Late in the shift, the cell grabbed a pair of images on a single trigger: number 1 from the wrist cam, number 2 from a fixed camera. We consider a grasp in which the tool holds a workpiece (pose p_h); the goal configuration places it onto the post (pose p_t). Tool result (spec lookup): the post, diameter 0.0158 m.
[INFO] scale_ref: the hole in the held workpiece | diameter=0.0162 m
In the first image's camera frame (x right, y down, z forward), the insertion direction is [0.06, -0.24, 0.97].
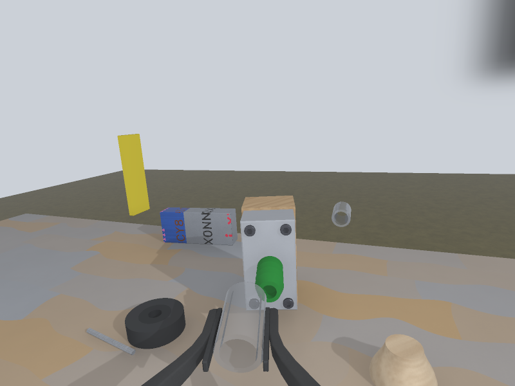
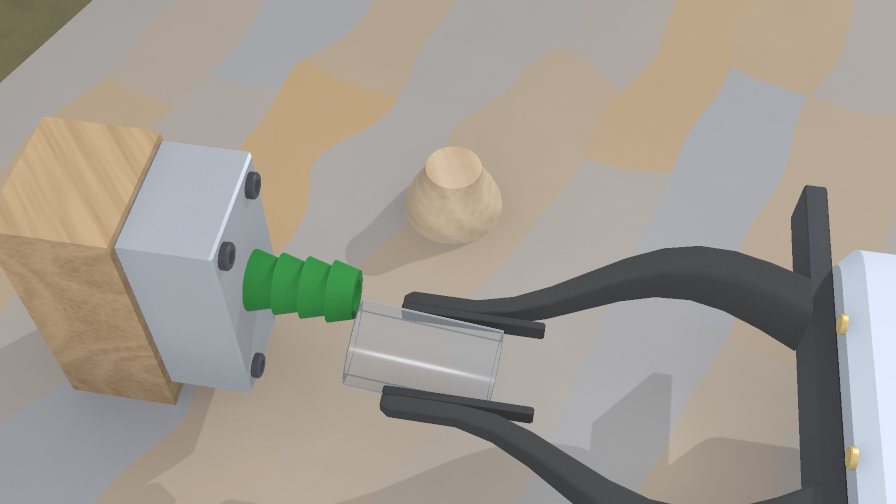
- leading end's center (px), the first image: (246, 298)
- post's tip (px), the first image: (269, 291)
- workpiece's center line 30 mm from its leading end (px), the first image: (239, 344)
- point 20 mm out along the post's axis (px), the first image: (268, 315)
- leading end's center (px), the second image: (352, 342)
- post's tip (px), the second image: (357, 294)
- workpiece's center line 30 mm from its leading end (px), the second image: (473, 368)
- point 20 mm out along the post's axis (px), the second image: (436, 306)
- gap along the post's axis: 1.4 mm
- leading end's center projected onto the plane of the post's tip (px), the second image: (347, 341)
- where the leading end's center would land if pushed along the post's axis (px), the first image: (246, 296)
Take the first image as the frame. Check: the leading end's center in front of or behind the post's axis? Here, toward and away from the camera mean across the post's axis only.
behind
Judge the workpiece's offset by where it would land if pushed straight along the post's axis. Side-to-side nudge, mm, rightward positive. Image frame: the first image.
11.5 mm
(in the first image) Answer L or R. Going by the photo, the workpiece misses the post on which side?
L
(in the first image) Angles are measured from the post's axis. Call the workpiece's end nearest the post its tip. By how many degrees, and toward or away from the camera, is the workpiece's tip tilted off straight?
6.9 degrees, toward the camera.
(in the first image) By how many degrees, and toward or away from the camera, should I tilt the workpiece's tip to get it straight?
6.9 degrees, away from the camera.
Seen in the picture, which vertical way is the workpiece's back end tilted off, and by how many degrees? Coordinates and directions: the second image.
Down, 4.3°
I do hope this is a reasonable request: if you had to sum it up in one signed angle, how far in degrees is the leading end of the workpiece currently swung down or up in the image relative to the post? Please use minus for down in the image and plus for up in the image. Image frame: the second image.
+4.3°
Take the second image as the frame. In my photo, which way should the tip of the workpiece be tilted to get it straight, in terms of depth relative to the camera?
Away from the camera
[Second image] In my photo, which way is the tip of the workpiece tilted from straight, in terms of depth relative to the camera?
Toward the camera
